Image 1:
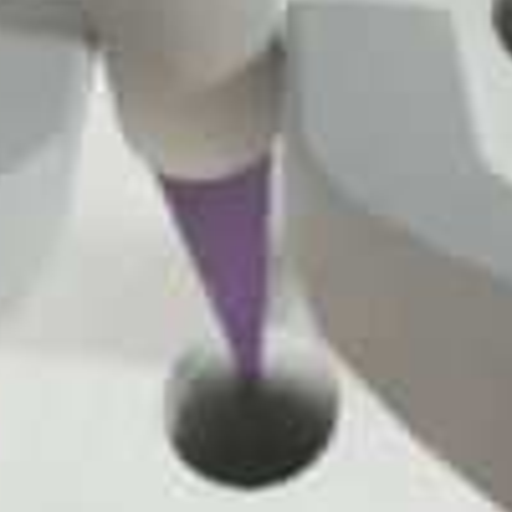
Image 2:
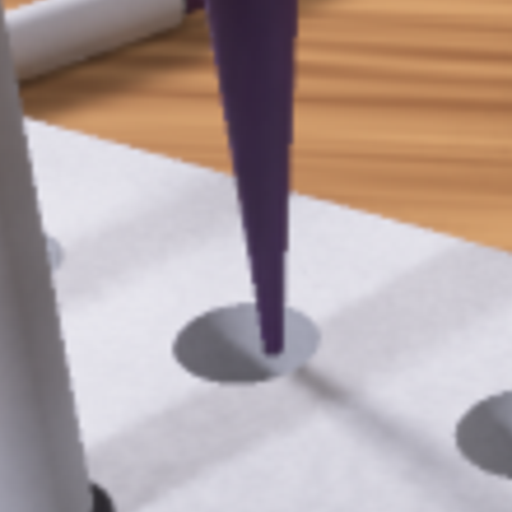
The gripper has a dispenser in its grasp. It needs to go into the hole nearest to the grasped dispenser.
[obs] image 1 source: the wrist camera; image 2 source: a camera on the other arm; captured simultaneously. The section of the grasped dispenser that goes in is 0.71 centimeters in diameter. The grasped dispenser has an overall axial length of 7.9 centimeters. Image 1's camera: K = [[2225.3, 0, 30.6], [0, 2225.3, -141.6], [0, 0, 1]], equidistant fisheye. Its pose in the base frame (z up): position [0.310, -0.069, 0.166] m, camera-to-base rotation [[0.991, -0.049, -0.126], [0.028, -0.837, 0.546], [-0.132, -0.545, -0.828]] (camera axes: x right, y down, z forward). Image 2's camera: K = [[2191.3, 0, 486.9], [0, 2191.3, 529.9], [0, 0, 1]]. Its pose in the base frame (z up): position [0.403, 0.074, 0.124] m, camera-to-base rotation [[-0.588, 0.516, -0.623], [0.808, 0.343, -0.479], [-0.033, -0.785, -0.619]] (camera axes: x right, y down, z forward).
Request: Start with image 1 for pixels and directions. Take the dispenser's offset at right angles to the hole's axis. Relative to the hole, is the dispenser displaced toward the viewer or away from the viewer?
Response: Away from the viewer
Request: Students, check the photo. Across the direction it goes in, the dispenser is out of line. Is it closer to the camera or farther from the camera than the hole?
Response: Farther
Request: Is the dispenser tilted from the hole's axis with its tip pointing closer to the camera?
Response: Yes
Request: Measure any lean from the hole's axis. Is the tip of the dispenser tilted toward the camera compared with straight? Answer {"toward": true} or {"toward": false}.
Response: {"toward": true}
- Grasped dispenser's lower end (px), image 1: x=250, y=364
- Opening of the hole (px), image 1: x=250, y=405
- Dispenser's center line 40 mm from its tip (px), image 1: x=190, y=42
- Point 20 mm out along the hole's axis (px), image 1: x=234, y=285
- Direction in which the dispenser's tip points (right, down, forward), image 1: [0.15, 0.57, 0.81]
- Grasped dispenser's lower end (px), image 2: x=273, y=351
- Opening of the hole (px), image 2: x=246, y=342
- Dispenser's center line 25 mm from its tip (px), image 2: x=254, y=39
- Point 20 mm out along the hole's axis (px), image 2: x=217, y=99
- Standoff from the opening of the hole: 0.2 mm
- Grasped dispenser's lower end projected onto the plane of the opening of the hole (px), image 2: x=273, y=353
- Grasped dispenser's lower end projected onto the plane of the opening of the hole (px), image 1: x=250, y=365
